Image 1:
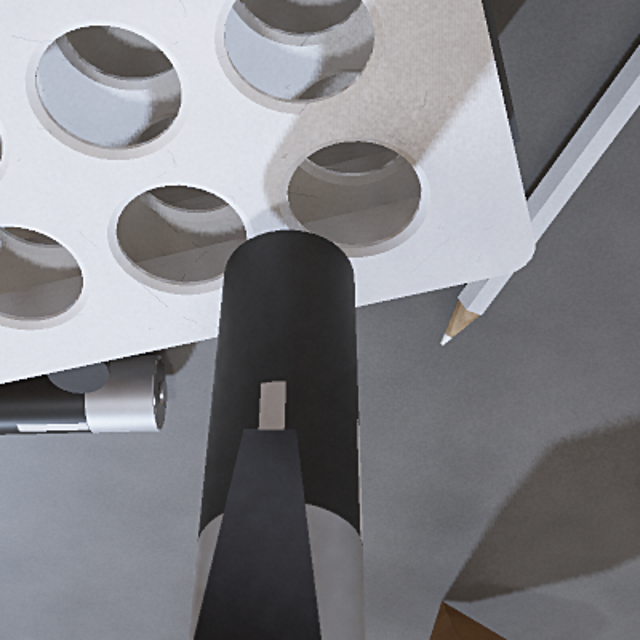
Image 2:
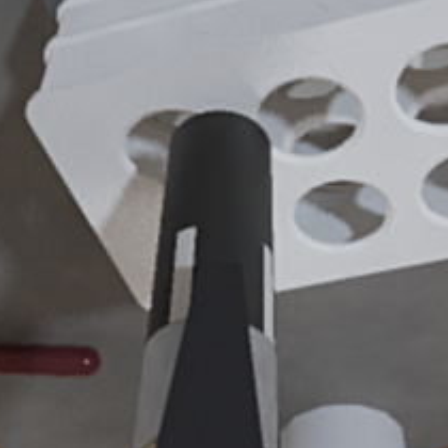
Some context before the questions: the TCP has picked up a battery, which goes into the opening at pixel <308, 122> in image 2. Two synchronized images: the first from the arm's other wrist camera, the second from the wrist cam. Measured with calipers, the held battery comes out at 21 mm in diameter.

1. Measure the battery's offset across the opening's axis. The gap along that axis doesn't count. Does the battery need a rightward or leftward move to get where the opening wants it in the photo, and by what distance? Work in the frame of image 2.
Rightward, 18 mm
